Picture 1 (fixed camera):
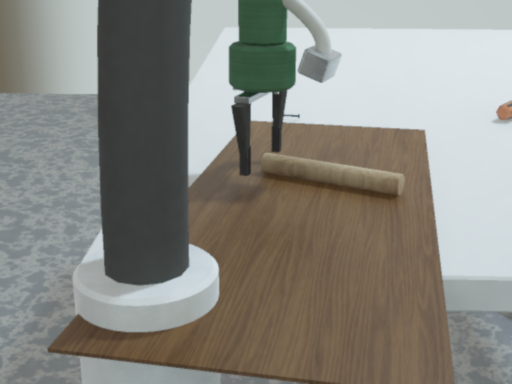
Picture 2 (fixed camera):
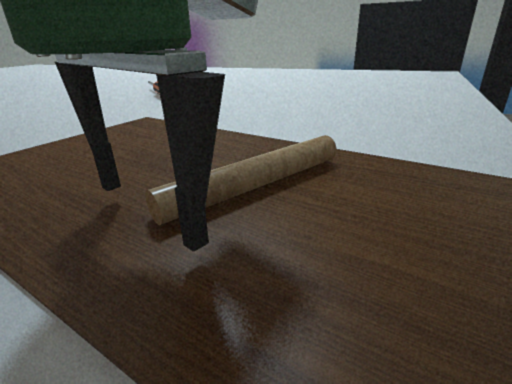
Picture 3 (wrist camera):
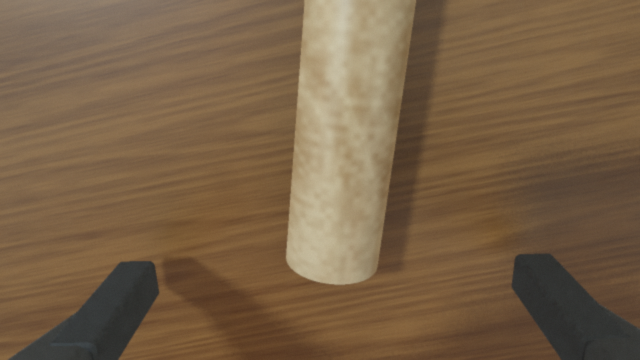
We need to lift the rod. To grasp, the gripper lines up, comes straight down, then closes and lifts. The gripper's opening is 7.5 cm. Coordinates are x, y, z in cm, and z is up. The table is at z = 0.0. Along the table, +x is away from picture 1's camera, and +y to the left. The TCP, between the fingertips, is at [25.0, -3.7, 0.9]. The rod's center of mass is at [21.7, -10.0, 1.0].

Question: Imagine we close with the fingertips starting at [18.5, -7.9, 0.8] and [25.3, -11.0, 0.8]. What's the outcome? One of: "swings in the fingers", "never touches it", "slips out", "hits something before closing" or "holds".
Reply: holds
